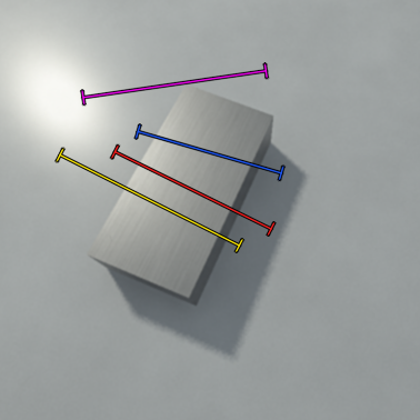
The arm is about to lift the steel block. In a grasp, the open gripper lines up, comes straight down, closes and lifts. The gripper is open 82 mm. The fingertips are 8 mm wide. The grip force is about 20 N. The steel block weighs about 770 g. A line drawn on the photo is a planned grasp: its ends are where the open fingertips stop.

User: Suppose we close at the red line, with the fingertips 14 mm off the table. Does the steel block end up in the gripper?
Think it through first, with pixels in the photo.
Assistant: Open fingertips: (114, 151) and (271, 228)
Way in: clear.
The fingers overlap it by 10 mm from their tips.
Width at the pads: 45 mm
Once gripped, the pads press on it about 5° from head-on.
Weight: about 770 g
Center of mass: (191, 190), 1 mm horizontally from the middle of where it's gripped
The pads can hold that.
Answer: Yes
